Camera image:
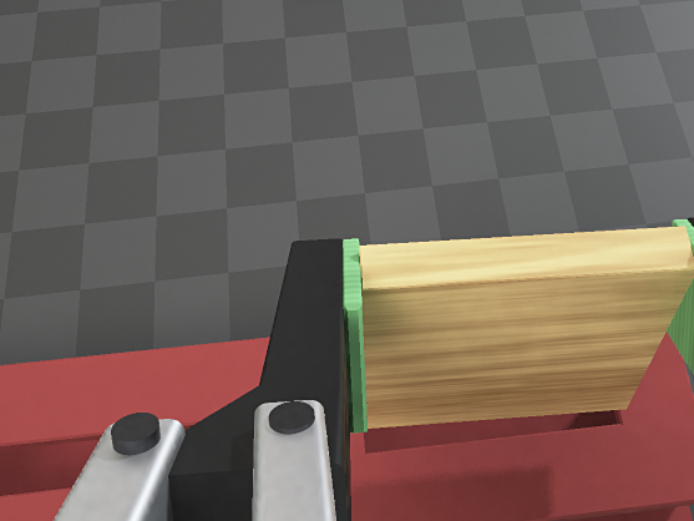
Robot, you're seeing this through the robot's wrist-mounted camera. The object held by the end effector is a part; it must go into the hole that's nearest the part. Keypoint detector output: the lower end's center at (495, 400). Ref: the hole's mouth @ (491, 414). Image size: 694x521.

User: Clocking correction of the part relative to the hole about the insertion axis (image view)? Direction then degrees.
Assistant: CCW 2 deg

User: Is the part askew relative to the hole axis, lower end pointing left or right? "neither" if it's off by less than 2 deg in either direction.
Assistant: neither

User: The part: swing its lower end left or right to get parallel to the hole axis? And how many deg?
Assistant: 1 deg left

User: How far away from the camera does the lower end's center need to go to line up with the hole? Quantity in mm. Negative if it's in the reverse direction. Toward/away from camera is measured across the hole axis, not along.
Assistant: 0.1

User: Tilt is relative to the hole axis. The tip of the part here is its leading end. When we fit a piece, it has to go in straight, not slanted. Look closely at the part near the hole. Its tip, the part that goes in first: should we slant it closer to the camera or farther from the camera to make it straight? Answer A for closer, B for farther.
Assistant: B

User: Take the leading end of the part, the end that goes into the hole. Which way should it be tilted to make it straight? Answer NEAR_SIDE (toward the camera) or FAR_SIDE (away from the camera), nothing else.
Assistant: FAR_SIDE
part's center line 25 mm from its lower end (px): (509, 341)
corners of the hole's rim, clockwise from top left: (361, 405), (610, 377), (620, 423), (365, 452)
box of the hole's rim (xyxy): [361, 377, 620, 452]
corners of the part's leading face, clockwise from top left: (366, 391), (618, 372), (626, 409), (367, 429)
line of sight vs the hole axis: 16 deg
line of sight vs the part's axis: 22 deg
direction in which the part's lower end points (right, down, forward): [-0.03, 0.64, 0.77]
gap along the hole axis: 9.5 mm
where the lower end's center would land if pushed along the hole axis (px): (491, 415)
